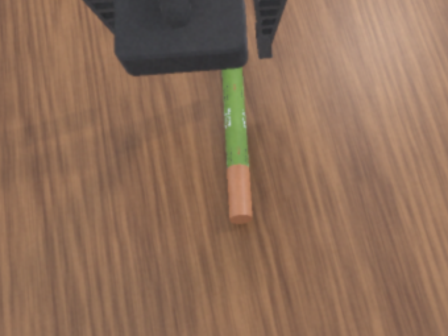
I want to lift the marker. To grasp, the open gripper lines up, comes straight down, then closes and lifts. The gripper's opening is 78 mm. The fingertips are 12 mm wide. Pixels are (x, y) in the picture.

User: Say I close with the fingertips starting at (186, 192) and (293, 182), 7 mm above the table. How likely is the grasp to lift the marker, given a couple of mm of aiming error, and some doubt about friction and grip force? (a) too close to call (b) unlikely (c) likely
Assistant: c
